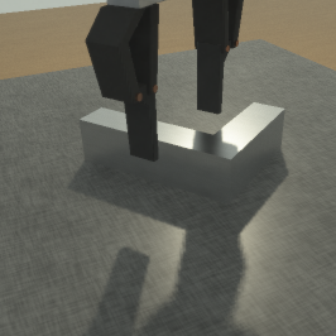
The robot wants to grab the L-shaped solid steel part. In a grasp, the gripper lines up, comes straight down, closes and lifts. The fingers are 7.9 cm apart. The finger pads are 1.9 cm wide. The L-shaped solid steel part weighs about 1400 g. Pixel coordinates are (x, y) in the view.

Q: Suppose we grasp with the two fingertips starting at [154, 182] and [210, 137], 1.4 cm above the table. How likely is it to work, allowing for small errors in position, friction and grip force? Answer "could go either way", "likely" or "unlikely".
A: likely
